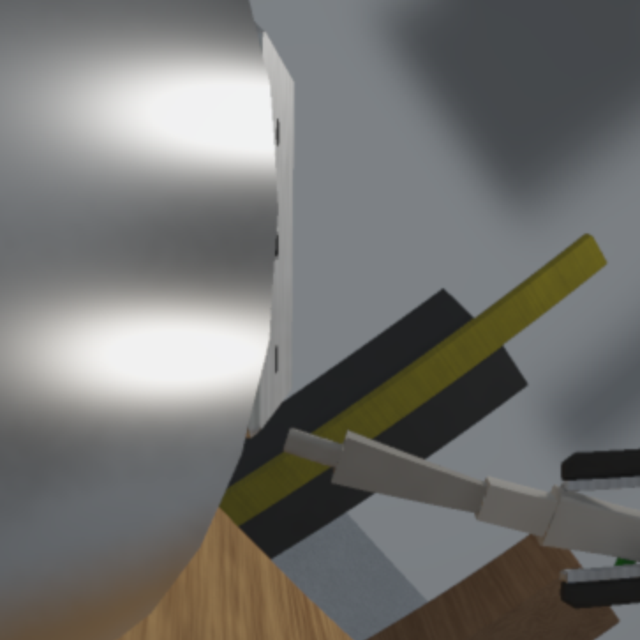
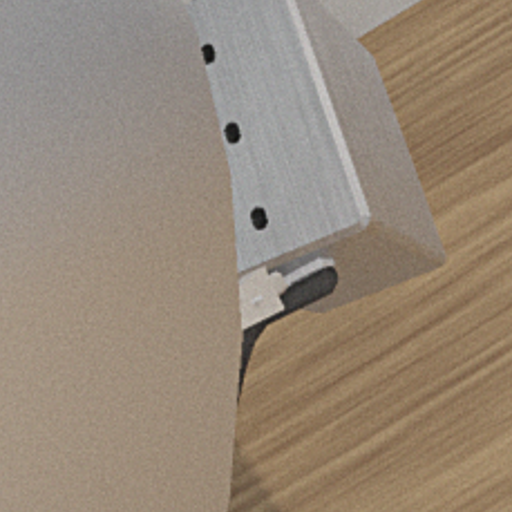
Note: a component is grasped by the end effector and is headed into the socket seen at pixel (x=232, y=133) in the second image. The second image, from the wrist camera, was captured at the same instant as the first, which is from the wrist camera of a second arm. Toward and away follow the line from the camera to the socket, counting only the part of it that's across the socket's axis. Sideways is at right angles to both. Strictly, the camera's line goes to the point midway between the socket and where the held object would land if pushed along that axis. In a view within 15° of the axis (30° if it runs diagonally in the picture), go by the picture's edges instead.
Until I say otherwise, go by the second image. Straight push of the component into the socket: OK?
No. Tilt the component's rear end 11° up in the image and 13° away from the camera, pivoting on its leading end. Turn it 2° clockwise, as seen from its rear end. Move the component 21 mm up in the image and 19 mm away from the camera. Then guide it straight in.
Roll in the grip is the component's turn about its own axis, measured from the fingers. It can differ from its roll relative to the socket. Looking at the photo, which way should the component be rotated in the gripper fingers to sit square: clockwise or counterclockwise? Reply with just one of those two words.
clockwise
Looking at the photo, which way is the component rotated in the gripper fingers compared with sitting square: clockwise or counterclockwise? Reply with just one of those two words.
counterclockwise
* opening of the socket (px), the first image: (276, 245)
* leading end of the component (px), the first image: (286, 439)
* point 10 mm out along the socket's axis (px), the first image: (346, 246)
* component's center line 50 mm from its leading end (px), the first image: (599, 527)
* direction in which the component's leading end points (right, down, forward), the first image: [-0.95, -0.30, 0.08]
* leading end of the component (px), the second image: (278, 282)
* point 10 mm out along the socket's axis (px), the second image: (205, 118)
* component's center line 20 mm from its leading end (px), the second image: (241, 307)
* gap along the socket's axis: 1 mm
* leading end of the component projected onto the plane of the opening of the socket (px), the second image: (281, 283)
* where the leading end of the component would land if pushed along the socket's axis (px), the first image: (277, 439)
